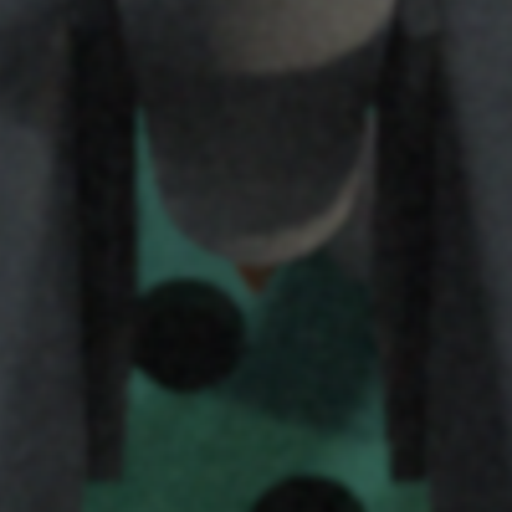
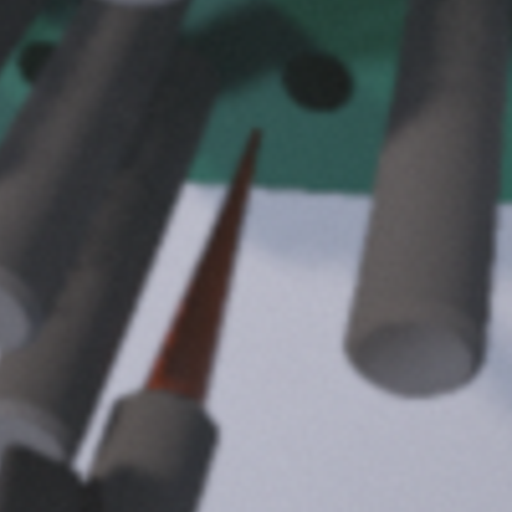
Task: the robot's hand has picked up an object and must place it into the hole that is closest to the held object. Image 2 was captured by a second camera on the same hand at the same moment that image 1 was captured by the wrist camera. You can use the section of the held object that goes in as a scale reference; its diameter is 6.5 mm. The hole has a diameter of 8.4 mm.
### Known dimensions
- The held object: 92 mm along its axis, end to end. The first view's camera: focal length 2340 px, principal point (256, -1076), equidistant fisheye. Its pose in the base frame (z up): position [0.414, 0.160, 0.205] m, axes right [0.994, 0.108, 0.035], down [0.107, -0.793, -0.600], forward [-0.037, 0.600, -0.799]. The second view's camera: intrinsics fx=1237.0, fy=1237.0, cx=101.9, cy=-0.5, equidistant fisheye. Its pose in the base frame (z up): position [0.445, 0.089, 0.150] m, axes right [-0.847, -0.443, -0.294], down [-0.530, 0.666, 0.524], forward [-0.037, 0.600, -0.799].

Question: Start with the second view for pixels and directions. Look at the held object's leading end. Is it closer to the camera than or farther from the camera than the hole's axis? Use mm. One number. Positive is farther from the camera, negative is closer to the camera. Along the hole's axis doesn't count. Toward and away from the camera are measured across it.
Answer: 2.0

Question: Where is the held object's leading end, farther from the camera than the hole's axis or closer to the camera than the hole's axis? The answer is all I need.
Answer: farther

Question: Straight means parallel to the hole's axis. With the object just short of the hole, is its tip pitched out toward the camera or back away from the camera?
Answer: Out toward the camera
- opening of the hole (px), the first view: (185, 335)
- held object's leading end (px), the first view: (256, 284)
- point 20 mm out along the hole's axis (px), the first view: (188, 322)
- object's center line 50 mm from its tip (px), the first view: (256, 114)
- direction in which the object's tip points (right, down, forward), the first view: [0.00, 0.68, 0.74]
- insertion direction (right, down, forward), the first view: [-0.04, 0.60, 0.80]
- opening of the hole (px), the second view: (318, 83)
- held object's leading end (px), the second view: (257, 131)
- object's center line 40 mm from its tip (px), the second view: (159, 442)
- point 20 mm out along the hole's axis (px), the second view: (287, 199)
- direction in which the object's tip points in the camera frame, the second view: [0.29, -0.61, 0.74]
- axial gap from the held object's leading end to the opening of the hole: 8.8 mm
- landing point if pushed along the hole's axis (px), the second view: (272, 84)
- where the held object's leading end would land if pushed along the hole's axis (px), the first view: (251, 292)
